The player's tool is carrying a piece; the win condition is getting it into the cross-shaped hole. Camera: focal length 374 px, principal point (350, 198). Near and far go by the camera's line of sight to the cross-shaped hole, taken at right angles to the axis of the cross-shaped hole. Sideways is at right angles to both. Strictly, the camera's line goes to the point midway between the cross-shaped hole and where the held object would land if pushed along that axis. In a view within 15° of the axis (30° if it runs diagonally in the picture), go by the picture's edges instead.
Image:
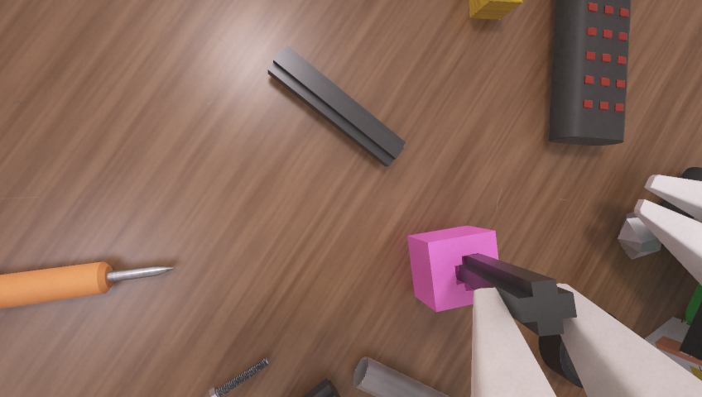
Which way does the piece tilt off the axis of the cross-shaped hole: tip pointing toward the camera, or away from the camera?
away
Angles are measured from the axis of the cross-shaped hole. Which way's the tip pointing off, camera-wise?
Away from the camera.
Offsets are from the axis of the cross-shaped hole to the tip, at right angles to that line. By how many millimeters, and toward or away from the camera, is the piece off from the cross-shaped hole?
1 mm toward the camera.
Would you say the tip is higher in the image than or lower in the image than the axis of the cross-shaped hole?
higher
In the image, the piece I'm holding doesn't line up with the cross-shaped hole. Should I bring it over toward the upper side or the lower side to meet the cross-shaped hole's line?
lower
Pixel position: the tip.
(475, 270)
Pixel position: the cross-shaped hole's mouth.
(472, 272)
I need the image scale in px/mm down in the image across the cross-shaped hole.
2.2
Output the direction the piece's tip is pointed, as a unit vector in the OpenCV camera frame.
[0.06, 0.05, 1.00]
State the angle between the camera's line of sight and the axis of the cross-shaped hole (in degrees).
32°
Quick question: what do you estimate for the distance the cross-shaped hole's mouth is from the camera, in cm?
18.1 cm
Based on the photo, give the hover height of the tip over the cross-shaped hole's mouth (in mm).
3 mm
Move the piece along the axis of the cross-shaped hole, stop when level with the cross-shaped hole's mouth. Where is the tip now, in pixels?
(472, 268)
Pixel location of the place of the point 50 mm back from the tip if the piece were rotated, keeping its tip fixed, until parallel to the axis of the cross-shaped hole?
(561, 303)
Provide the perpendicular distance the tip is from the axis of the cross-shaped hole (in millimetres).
2 mm
